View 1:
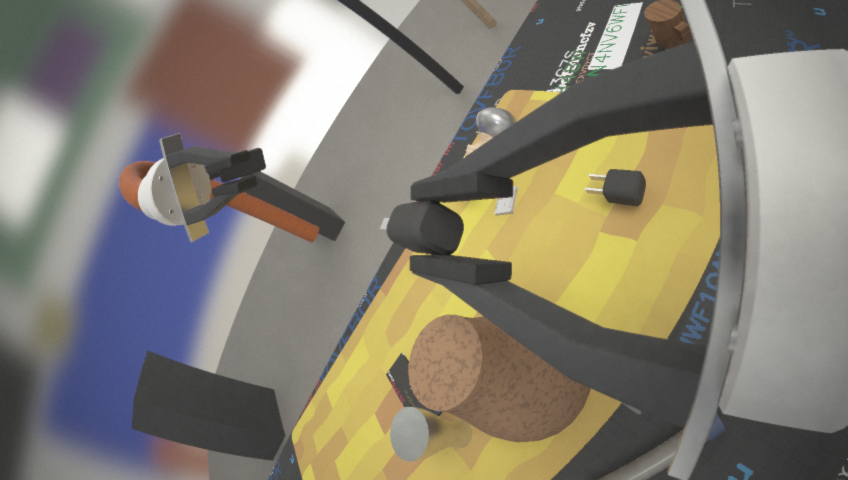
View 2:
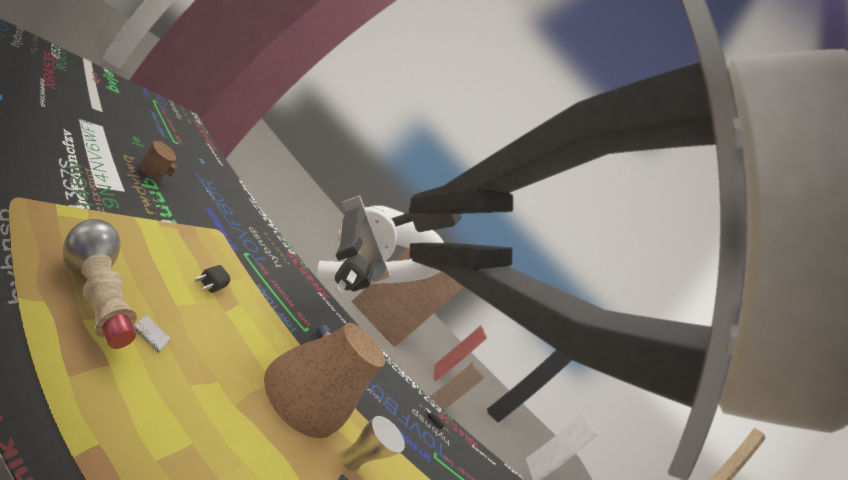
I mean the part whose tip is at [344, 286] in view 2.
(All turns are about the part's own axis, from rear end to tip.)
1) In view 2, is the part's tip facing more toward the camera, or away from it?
toward

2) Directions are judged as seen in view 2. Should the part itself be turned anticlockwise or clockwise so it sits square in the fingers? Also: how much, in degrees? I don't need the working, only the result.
clockwise, 23.7 degrees

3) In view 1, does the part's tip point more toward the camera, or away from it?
away
